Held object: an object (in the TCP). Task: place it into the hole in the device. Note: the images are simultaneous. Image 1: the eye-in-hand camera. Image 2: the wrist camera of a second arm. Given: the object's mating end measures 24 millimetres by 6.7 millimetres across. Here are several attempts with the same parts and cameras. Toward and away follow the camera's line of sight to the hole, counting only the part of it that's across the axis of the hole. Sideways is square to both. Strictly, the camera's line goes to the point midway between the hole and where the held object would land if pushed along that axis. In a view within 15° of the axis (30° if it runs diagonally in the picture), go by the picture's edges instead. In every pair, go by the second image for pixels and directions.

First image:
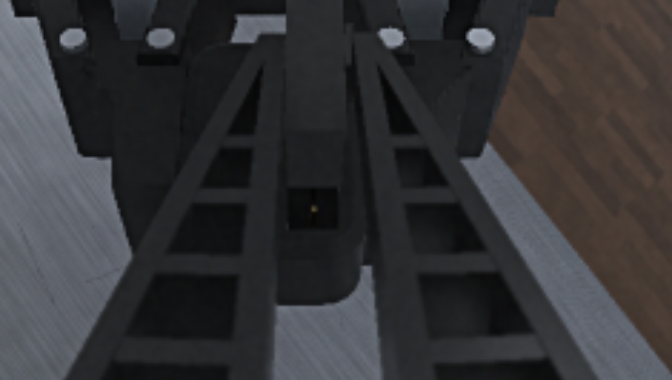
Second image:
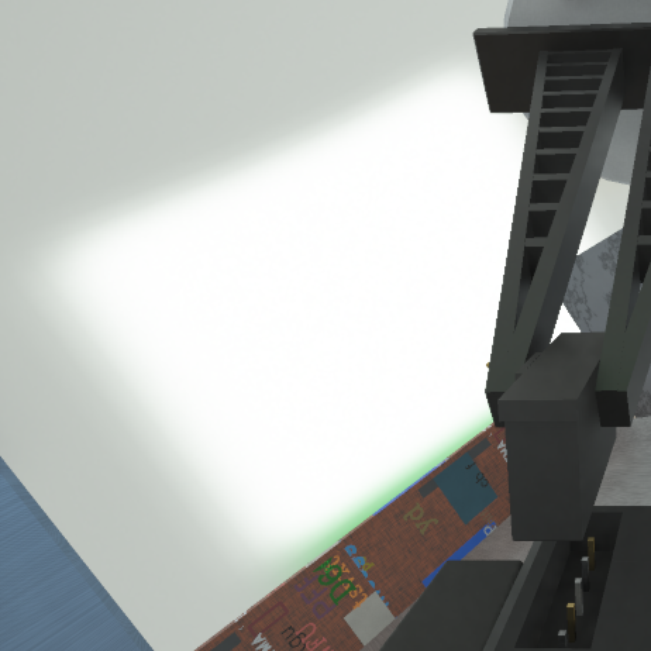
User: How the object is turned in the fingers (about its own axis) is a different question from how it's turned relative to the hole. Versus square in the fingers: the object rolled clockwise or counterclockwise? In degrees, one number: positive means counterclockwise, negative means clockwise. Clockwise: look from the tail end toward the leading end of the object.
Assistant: 0
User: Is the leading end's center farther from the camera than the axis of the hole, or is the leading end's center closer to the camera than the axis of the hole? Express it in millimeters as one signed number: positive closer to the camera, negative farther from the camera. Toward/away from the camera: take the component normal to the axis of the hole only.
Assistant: 0.0
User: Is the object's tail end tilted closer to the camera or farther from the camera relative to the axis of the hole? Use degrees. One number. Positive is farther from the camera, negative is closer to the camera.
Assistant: 0

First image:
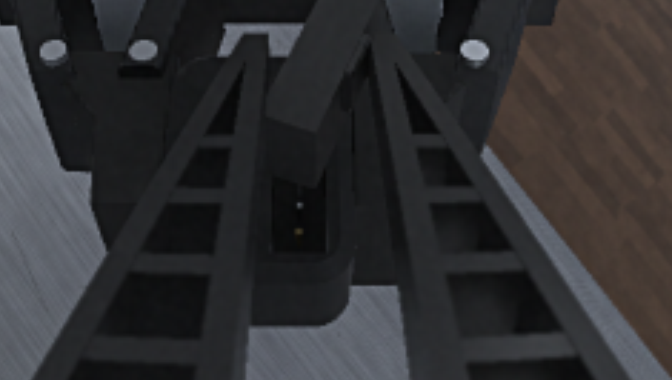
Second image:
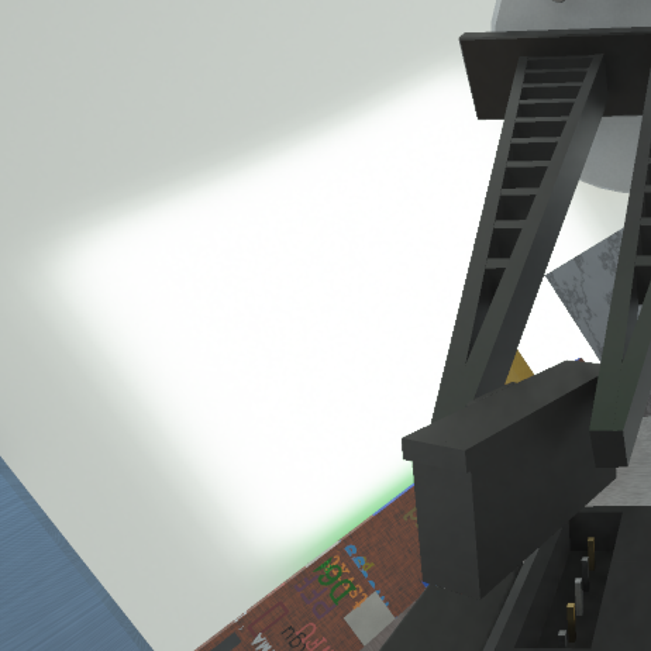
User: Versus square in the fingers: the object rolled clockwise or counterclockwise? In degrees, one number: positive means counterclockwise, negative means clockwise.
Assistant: -22
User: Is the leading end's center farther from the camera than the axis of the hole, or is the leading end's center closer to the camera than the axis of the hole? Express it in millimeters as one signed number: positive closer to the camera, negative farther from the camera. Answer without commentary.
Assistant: 3.7
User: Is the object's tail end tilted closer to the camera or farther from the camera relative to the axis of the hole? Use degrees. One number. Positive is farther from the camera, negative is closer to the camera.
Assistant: 0

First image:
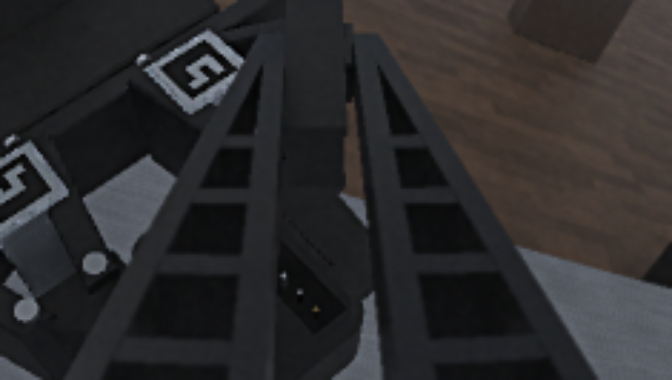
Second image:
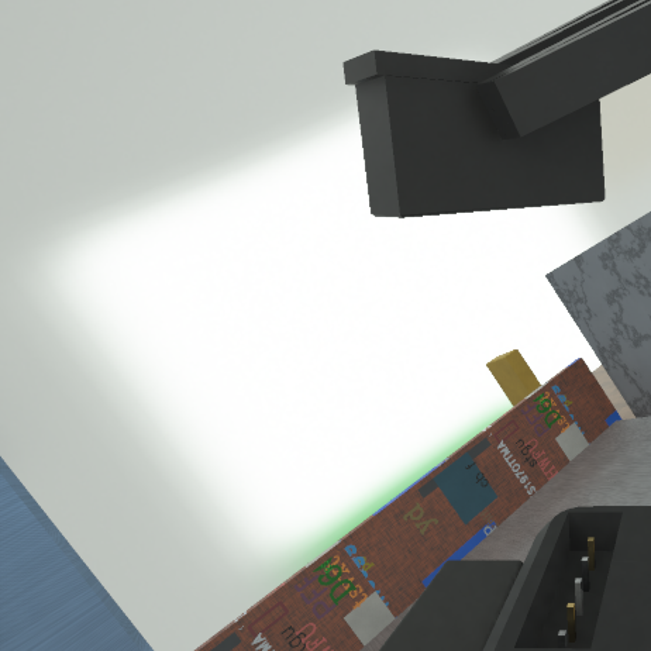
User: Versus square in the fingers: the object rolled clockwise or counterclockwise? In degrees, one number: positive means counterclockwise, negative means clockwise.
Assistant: 0
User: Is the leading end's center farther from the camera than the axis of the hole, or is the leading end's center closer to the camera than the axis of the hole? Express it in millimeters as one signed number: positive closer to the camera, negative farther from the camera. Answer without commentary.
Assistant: -1.7
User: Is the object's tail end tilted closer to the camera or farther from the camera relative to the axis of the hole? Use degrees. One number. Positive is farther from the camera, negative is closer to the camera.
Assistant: -1

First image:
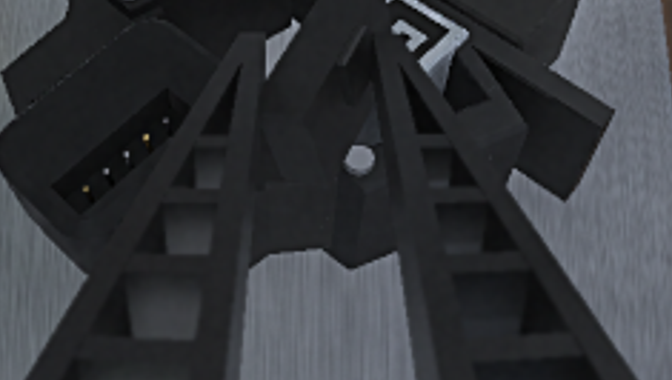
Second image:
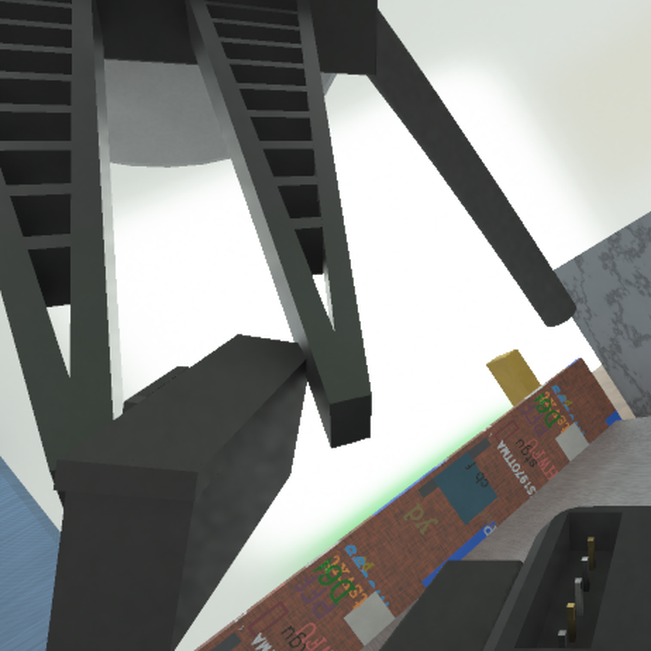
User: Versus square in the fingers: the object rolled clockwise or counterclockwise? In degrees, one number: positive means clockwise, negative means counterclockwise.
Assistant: 26
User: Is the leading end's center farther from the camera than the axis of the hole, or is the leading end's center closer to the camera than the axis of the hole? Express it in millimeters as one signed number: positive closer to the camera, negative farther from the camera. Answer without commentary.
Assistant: 4.4
